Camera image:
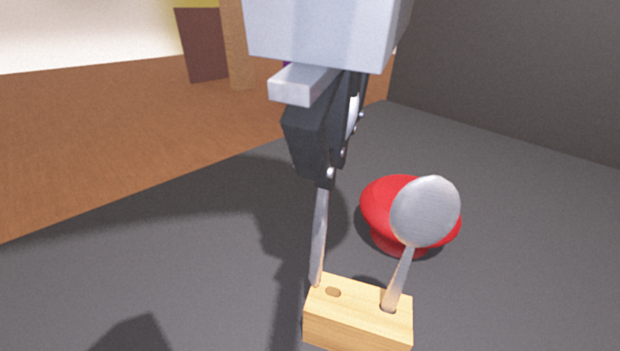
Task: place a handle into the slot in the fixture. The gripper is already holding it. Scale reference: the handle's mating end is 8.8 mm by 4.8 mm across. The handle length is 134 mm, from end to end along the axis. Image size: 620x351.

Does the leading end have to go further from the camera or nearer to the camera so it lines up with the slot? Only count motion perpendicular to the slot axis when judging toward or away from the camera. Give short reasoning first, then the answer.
Leading end at (314, 283), slot at (333, 291)
Gap along the axis ≈ 3.7 mm
Pushed straight in, it lands at (314, 287)
Its miss has a component of 1.8 px further from the camera
Scale that way ≈ 1.42 px/mm
Offset = 1.8 / 1.42 = 1.3 mm
=> Nearer
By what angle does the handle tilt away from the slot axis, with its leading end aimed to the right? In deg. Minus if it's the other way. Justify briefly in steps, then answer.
Leading end at (314, 283)
50 mm back along its center line: (320, 218)
If it were straight, that would be at (317, 229)
The difference has a component of 1.0 px to the right
At about 1.8 px/mm, that's 1.0 / 1.8 = 0.6 mm
Its top leans asin(0.6 / 50) = 1° that way, so its leading end points to the left
=> -1
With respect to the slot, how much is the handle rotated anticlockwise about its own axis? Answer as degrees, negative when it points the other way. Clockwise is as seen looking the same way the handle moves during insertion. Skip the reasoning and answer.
-18
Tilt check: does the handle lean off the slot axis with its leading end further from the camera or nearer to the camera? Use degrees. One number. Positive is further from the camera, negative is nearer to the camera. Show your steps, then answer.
If it were straight, the handle would be seen about 33° from end-on
It's seen about 44° from end-on
Its top leans 44 - 33 = 11° further from the camera, so its leading end points nearer to the camera
=> -11
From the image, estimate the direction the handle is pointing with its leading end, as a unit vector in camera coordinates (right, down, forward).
[-0.06, 0.91, 0.40]
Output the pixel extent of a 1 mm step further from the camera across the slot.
1.4
